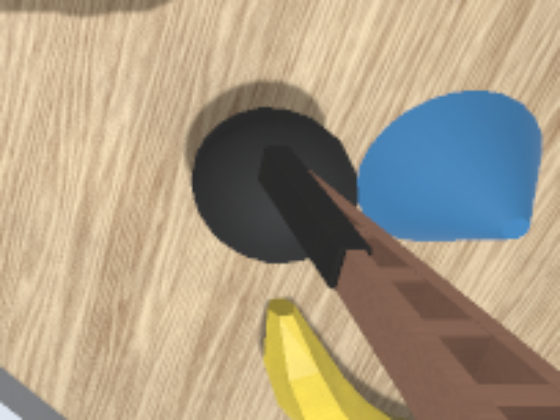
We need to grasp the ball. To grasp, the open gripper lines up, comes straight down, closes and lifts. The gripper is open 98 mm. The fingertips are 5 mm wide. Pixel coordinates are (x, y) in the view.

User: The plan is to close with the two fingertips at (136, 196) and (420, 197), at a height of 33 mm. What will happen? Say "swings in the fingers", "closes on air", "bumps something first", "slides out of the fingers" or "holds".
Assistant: holds
